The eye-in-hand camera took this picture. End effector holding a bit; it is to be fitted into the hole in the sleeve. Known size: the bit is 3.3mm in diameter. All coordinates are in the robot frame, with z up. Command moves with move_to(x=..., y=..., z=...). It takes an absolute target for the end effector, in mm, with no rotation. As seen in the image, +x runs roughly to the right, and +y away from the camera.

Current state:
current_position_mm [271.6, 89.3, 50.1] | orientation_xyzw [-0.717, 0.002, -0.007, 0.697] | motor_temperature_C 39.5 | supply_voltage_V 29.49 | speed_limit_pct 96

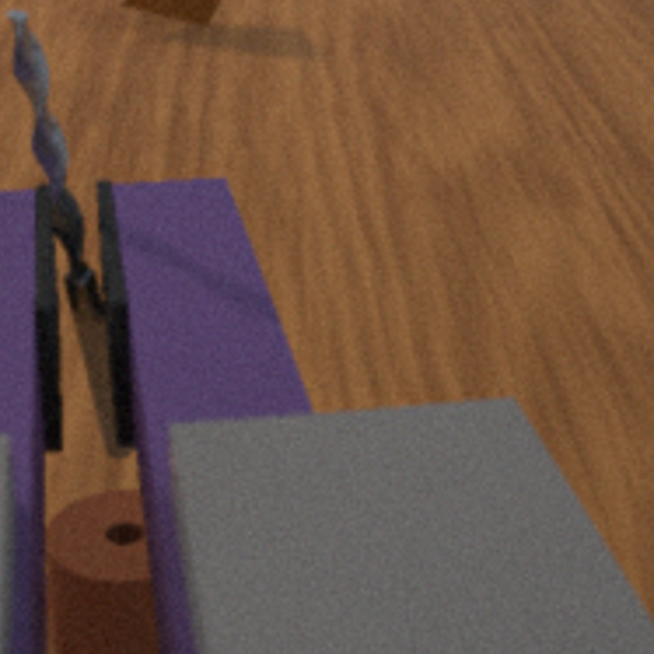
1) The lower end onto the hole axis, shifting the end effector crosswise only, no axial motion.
move_to(x=271.6, y=90.0, z=50.1)
